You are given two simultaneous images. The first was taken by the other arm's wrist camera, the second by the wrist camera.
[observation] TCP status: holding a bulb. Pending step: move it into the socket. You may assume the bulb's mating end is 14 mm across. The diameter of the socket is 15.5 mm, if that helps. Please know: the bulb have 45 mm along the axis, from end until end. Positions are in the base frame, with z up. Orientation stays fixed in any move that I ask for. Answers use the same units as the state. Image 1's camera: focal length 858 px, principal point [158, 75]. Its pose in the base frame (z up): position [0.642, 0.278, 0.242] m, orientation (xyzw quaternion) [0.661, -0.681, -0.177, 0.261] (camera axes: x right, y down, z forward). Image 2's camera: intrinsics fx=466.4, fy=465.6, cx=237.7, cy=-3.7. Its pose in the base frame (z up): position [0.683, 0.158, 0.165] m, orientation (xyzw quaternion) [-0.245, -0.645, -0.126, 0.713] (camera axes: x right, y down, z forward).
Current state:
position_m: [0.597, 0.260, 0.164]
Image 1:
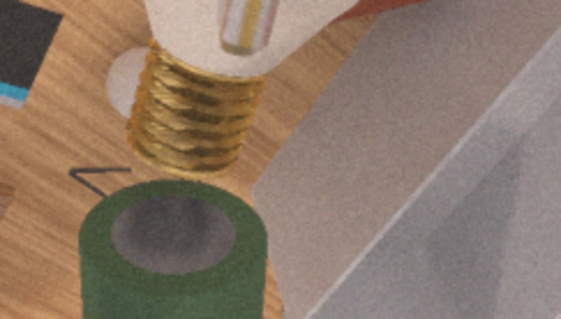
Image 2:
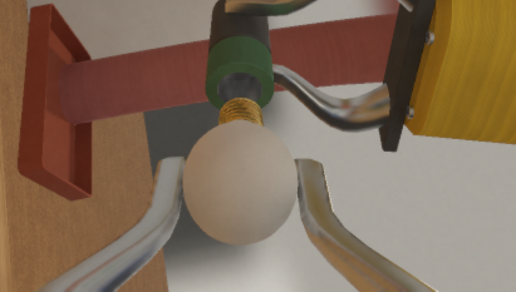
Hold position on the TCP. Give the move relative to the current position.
[0.000, 0.000, 0.000]

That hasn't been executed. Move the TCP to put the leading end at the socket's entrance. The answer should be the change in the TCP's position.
[-0.013, 0.001, 0.001]
